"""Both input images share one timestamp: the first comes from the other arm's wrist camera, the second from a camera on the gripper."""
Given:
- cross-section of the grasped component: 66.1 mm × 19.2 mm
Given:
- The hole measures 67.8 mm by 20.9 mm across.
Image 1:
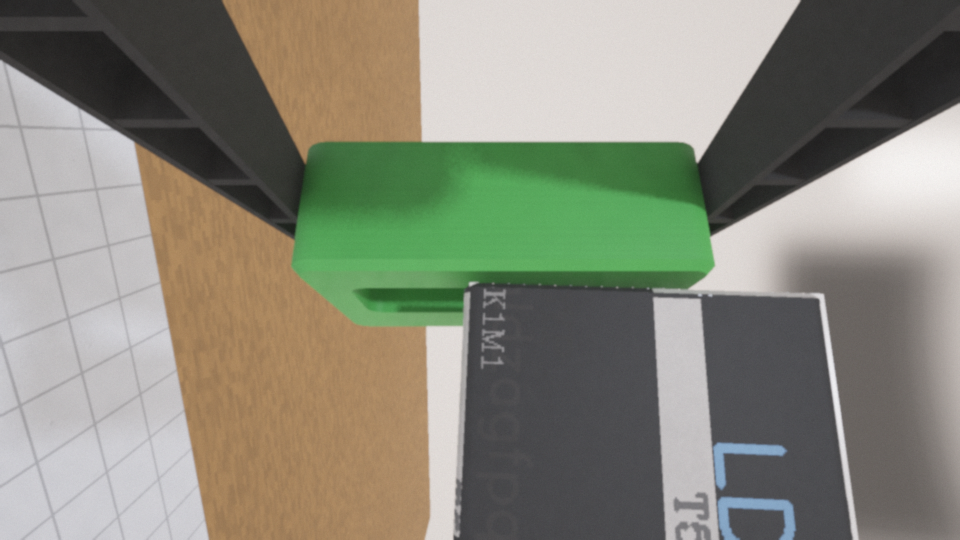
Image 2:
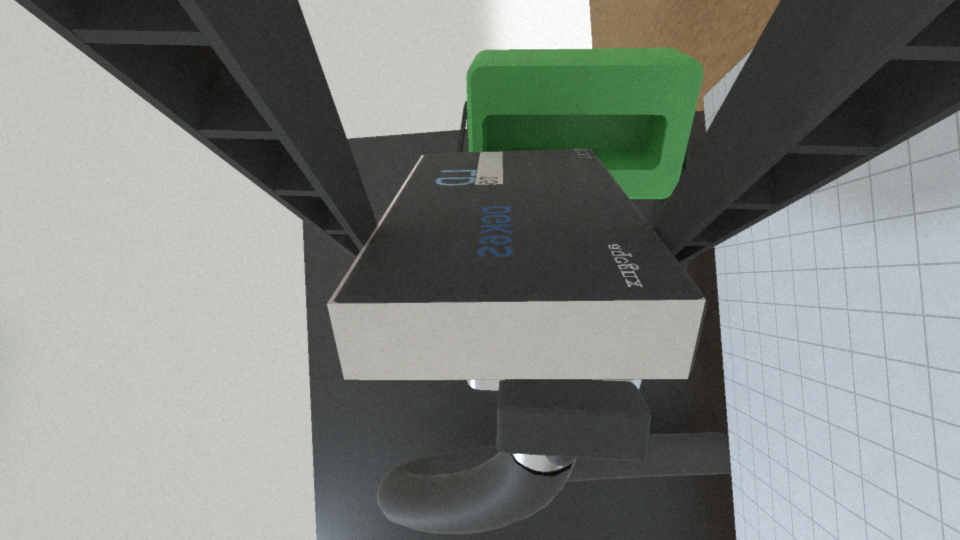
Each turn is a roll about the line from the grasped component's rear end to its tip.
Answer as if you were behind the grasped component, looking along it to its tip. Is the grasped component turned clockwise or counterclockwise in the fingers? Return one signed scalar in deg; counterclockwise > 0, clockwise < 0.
3
